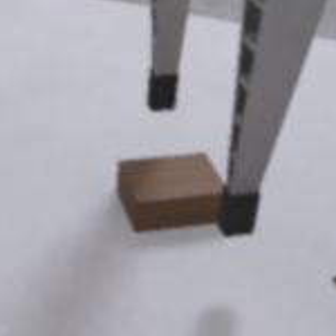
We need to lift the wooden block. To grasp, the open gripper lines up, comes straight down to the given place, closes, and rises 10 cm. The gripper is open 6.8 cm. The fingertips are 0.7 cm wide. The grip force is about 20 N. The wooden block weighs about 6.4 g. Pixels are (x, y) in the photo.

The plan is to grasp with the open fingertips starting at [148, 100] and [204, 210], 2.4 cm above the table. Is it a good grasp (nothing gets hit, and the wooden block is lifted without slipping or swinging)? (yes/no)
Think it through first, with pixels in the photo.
Way in: clear.
Between the pads: nothing. They close 1.0 cm short of it.
Answer: no
